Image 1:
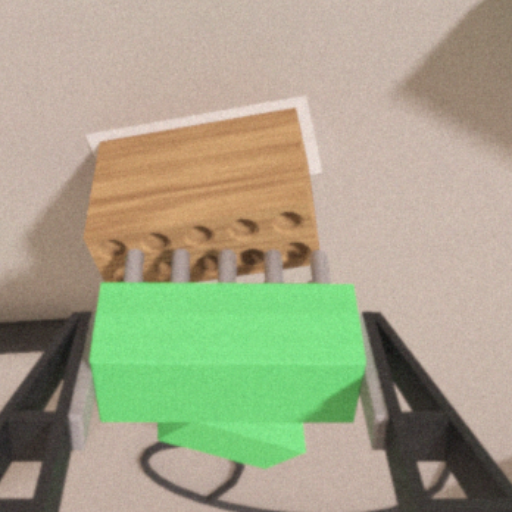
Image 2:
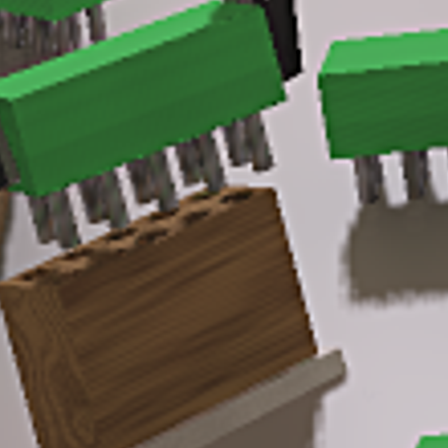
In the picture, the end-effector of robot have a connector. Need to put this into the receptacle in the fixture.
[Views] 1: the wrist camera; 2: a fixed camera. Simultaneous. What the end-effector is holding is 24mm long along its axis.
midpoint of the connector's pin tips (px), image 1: (226,270)
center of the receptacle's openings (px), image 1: (204,251)
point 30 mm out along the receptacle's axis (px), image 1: (201,404)
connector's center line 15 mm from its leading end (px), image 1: (227,343)
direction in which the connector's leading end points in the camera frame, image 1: [0.01, -0.62, 0.79]
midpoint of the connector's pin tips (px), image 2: (157,204)
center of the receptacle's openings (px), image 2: (136,235)
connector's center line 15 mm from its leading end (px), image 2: (131,107)
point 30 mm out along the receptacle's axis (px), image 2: (83,39)
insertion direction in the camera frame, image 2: [0.25, 0.97, 0.06]
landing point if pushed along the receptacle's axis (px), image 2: (163,226)
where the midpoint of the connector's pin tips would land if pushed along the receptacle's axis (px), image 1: (226,255)
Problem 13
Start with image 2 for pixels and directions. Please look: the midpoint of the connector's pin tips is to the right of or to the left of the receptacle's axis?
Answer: right
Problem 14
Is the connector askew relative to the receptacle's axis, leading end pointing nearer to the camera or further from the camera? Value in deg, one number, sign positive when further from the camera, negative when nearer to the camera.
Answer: 1
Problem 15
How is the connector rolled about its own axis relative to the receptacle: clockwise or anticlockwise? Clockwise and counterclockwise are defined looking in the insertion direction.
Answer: clockwise
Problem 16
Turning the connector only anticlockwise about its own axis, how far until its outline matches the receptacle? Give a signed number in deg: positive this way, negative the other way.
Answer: 13
